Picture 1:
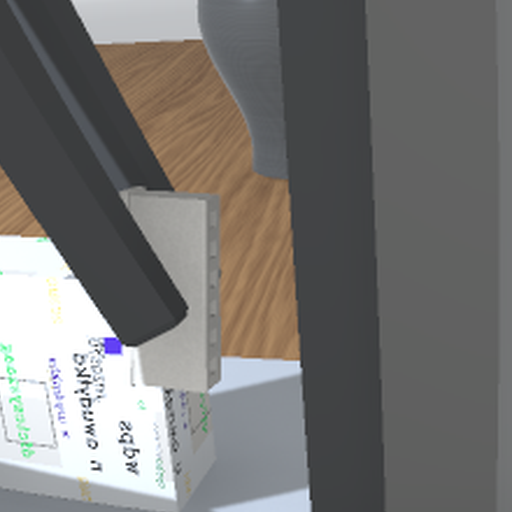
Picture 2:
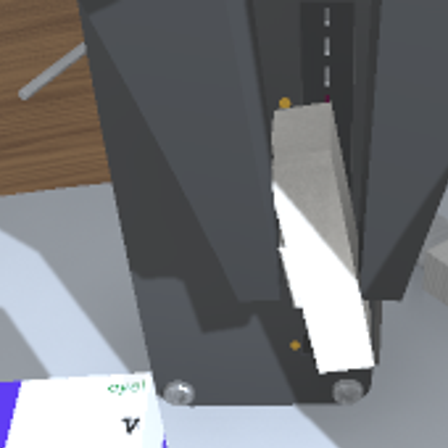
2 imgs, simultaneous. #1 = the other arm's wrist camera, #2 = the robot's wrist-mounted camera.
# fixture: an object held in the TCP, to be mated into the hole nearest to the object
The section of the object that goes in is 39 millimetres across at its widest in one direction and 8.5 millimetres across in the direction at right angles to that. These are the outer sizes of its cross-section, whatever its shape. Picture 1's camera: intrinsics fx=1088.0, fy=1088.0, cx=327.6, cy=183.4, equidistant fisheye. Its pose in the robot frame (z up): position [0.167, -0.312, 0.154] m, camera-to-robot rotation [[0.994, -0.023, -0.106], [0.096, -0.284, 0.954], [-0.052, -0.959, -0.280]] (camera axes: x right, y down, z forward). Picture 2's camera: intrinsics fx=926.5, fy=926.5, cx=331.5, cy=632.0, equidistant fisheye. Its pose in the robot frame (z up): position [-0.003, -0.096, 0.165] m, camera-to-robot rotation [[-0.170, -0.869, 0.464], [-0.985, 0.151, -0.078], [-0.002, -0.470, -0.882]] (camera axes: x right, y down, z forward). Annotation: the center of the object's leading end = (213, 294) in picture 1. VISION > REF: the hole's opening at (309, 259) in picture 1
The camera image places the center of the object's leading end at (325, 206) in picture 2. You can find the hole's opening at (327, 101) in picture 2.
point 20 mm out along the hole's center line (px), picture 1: (212, 254)
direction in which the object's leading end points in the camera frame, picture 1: [0.96, 0.05, -0.26]
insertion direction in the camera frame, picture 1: [0.96, 0.03, -0.27]
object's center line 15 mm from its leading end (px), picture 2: (324, 261)
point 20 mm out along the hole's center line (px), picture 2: (326, 161)
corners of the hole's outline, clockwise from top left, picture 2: (298, 1), (354, 1), (352, 191), (303, 191)
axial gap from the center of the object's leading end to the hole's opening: 21 mm
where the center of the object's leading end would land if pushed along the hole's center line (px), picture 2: (326, 142)
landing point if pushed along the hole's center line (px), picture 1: (312, 300)
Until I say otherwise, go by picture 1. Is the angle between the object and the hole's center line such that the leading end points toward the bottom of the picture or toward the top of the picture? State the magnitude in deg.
down, 1.2 deg
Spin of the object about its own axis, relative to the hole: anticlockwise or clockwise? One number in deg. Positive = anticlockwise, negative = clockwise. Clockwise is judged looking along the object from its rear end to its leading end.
9.7
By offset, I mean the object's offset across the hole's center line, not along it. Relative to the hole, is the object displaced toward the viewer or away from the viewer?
Away from the viewer
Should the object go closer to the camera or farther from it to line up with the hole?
Closer
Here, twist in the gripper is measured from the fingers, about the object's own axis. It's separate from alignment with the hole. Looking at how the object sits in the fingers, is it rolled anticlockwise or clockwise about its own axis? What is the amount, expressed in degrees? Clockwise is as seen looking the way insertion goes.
anticlockwise, 9.7 deg
